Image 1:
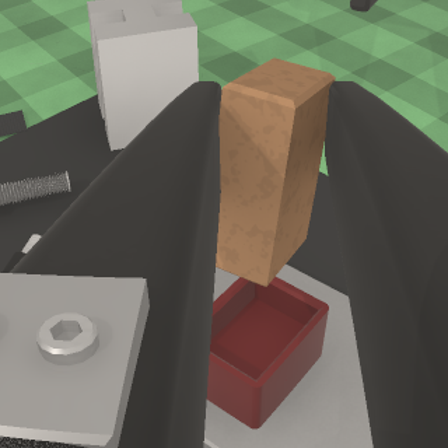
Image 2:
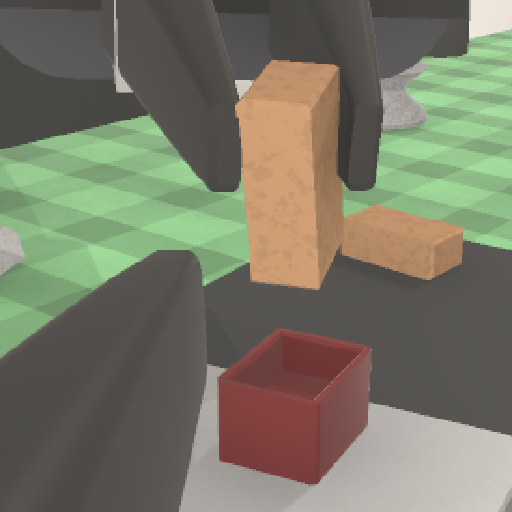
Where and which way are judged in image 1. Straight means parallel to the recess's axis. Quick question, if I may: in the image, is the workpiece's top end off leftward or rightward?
It is off 5.5° rightward.
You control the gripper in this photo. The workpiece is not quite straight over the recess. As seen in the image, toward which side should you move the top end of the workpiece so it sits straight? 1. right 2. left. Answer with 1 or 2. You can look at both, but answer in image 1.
2
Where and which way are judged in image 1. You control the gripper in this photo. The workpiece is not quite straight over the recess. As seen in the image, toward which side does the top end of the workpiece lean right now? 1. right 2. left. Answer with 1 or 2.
1
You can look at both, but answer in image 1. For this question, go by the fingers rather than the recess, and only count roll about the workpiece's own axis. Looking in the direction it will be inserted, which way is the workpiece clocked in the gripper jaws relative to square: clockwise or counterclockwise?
Clockwise
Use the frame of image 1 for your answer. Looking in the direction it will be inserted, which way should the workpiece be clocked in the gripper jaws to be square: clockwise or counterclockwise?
Counterclockwise
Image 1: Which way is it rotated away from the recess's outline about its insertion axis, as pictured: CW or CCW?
CCW
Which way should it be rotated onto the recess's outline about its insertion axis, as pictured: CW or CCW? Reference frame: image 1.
CW
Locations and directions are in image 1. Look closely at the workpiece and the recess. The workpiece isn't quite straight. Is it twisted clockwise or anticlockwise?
anticlockwise
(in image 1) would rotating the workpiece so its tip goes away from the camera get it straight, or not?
yes
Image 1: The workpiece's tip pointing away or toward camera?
toward
